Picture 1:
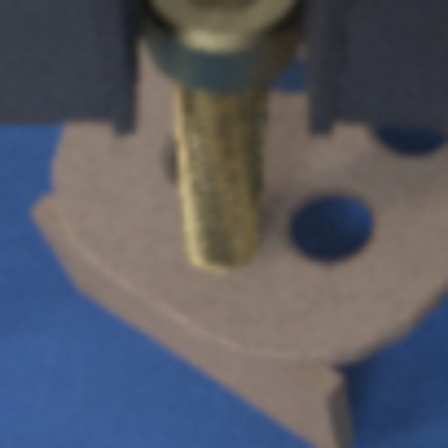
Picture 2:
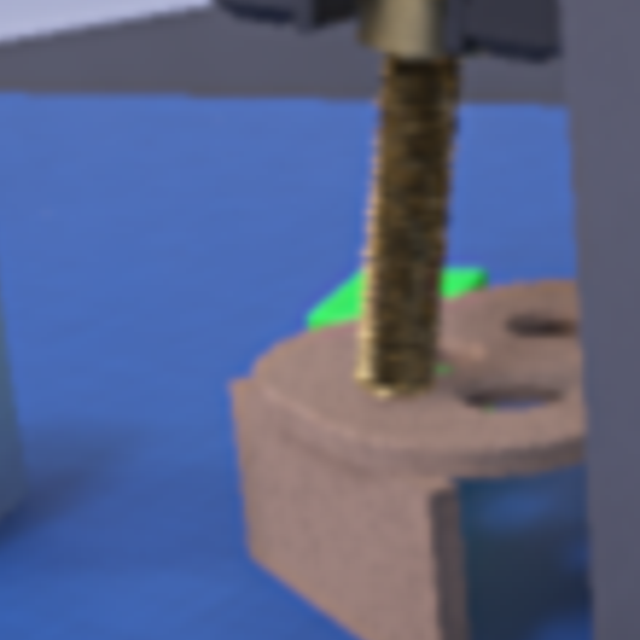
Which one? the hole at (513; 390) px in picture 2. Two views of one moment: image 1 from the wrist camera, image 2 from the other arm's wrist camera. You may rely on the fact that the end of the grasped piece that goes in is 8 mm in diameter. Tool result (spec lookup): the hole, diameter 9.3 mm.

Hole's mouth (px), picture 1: [330, 218]
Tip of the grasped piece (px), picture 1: [222, 241]
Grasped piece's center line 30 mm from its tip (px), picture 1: [222, 55]
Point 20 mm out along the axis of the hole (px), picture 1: [312, 107]
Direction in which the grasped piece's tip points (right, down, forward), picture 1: [0.01, 0.32, 0.95]
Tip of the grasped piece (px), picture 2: [394, 384]
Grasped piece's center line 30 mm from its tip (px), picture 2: [421, 73]
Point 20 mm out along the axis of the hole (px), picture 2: [500, 182]
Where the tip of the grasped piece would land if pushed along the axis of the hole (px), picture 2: [395, 392]
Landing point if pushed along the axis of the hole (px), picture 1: [223, 244]
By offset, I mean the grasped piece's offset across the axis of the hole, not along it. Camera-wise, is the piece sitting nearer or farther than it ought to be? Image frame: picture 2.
farther
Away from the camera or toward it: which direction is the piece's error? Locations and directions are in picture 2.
Away from the camera.
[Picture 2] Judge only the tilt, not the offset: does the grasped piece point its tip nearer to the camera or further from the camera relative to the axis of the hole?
Further
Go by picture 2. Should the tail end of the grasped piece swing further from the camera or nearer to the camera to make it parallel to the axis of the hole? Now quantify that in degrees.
Further, 2°
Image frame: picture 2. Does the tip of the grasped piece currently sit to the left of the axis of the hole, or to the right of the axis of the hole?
Left
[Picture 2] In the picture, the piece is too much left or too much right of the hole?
Too much left
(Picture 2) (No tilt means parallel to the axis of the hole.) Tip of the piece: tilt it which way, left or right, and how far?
9° to the right
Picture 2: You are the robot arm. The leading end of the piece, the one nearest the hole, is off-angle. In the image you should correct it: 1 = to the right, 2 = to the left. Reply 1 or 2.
1
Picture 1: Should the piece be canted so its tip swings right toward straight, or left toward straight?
Right
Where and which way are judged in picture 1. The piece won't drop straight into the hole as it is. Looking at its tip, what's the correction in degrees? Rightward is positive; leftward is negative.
+9°
